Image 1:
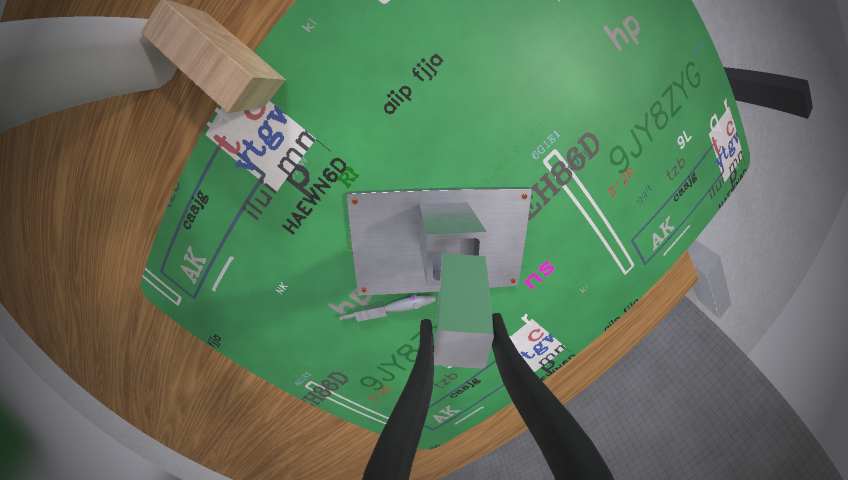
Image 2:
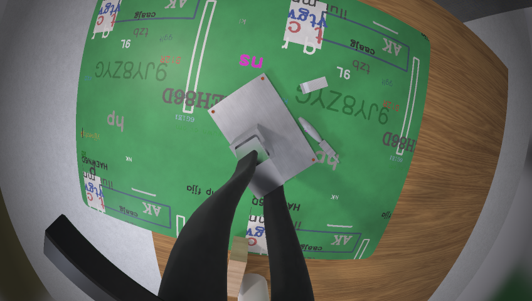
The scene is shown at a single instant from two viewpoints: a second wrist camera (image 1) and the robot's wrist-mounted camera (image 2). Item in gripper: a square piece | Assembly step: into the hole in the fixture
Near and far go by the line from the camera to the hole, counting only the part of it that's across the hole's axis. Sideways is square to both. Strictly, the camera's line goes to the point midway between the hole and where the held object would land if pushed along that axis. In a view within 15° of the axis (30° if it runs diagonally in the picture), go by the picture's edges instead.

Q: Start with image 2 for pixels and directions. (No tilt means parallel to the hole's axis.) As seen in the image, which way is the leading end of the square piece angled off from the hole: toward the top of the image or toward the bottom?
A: top

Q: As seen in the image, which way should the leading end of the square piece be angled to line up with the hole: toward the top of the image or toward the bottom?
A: bottom

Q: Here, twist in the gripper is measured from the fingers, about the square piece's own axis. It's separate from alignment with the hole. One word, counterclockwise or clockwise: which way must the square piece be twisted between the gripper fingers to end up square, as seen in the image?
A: counterclockwise

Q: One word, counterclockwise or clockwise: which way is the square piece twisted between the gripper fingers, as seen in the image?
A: clockwise

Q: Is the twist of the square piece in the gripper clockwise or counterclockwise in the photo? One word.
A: clockwise

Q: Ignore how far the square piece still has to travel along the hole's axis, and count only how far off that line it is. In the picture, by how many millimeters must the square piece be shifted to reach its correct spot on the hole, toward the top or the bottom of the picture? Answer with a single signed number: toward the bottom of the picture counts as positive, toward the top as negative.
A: +1.6 mm

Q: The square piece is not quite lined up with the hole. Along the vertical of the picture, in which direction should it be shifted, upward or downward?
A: Downward

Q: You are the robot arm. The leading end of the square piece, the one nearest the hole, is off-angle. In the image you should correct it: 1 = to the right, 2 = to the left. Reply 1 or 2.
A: 1

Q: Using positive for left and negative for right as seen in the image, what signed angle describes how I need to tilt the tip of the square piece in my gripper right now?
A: -11°
